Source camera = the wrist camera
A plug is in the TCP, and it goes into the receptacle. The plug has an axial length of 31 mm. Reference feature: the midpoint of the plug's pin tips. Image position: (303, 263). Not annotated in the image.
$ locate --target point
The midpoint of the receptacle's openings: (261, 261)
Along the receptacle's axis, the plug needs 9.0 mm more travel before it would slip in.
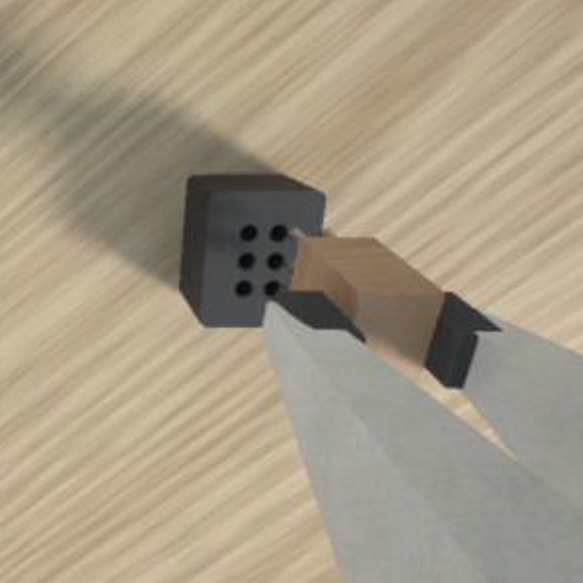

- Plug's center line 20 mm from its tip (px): (352, 313)
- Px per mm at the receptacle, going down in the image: 5.5
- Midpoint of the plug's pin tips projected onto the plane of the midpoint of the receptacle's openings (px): (287, 250)
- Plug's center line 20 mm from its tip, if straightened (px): (348, 296)
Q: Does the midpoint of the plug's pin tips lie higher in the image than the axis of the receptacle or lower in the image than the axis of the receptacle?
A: Higher
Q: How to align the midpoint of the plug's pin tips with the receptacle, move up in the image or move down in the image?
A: Down
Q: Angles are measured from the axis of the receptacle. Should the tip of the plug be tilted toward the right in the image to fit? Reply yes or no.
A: yes
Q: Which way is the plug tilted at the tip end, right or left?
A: Left
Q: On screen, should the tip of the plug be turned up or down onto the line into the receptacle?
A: down
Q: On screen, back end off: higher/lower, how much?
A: Lower, 7°
